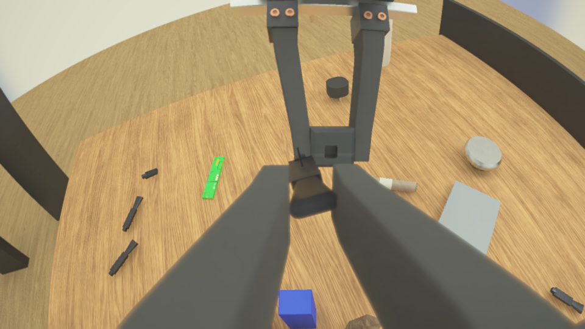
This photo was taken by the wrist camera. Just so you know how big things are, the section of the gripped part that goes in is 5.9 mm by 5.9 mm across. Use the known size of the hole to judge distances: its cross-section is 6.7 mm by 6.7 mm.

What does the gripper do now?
Twist the gripped part 14° clockwise, as seen from its tail end. Shift the gripped part 16.0 mm to the right and 3.1 mm toward the top of the picture. Then push it straight in.
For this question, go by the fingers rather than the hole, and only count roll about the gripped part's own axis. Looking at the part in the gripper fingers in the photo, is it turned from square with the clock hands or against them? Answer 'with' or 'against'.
against
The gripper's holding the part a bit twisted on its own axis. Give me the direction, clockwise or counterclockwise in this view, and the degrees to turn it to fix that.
Clockwise, 14°
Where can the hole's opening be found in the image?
[331, 151]
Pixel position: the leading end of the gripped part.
[300, 160]
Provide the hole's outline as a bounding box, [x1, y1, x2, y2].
[324, 145, 337, 158]
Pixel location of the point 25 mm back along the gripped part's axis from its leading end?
[304, 172]
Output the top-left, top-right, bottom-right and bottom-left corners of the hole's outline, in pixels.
[324, 145], [337, 145], [337, 158], [324, 158]
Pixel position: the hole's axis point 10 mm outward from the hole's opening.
[334, 155]
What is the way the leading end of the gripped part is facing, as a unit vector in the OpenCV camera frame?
[-0.03, -0.21, 0.98]
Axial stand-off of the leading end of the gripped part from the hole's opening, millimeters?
Unclear from nearly end-on: probably 0 to 14 mm. A look from the side would settle it.
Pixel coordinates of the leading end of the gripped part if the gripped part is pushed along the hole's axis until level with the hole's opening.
[300, 157]
